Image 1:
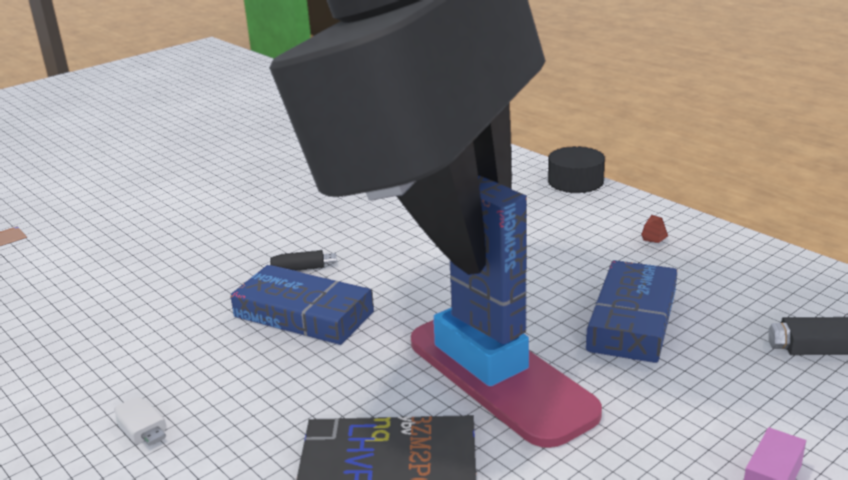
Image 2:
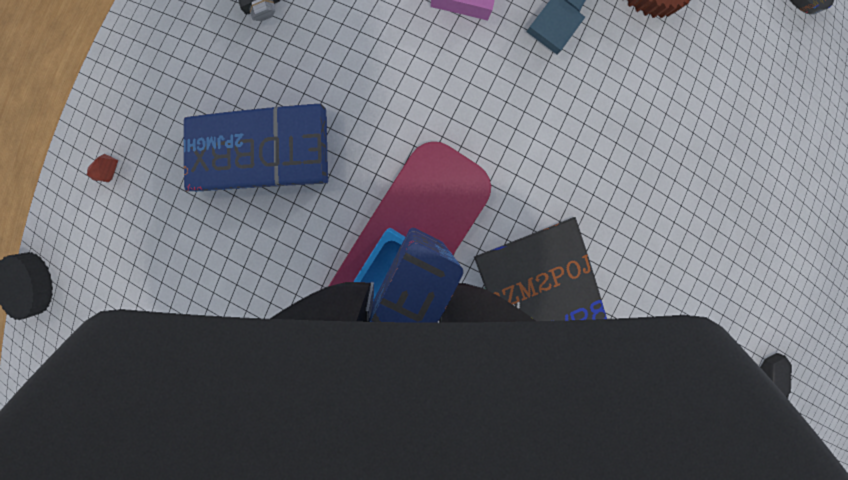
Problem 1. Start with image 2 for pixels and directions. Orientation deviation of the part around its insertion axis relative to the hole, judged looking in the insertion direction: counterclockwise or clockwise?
counterclockwise

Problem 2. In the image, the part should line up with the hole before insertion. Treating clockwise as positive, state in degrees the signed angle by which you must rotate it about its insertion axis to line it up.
+6°

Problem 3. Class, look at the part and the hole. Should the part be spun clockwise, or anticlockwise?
clockwise

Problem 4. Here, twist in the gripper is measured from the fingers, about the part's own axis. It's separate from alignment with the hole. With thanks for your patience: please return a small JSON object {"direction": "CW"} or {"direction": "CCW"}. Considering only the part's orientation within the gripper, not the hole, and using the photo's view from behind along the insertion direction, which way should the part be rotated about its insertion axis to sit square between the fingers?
{"direction": "CCW"}

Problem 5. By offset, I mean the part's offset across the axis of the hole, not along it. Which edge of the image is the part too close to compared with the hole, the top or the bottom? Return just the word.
top

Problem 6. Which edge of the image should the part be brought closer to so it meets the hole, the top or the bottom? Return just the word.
bottom

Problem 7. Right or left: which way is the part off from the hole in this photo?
It's off to the right.
